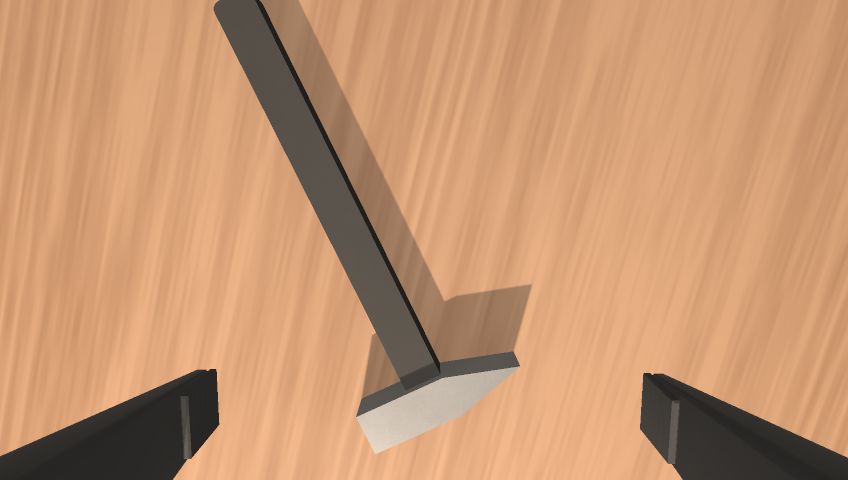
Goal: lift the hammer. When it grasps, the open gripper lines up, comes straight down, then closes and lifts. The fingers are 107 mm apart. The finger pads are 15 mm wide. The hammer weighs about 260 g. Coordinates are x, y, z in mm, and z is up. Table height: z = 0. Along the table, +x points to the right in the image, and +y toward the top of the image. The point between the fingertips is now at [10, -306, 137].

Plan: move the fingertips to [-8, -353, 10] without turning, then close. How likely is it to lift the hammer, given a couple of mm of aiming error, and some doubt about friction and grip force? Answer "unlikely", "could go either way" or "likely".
could go either way

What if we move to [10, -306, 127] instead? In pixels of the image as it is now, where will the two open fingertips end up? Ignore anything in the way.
[233, 381] and [626, 384]

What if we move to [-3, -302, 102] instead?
[218, 337] and [556, 339]
